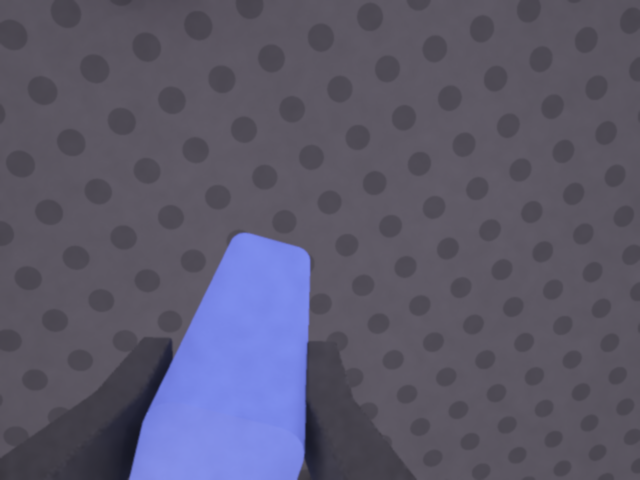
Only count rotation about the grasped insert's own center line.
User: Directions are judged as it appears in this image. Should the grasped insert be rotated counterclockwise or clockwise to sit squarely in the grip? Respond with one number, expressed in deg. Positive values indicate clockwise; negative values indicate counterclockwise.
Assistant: -15
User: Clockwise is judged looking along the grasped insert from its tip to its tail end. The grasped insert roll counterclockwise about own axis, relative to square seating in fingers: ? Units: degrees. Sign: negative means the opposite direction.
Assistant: +15
